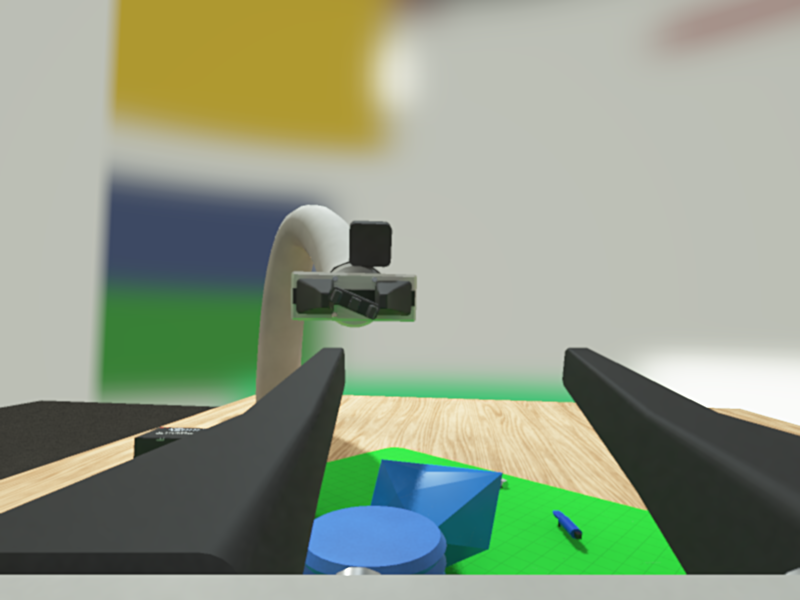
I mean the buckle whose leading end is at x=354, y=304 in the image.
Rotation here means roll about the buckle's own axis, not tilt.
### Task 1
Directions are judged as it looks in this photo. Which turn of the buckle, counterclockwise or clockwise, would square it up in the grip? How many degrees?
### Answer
Counterclockwise, 22.7 degrees

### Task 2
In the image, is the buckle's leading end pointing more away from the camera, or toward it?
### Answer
Toward

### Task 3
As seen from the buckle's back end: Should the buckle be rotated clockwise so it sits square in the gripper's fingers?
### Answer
Yes

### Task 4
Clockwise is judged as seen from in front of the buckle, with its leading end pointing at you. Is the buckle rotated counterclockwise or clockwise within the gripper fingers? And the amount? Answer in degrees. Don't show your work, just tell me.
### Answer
Clockwise, 22.7 degrees

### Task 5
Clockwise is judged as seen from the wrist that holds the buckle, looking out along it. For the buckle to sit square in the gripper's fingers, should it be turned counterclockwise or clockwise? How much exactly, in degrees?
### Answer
Clockwise, 22.7 degrees
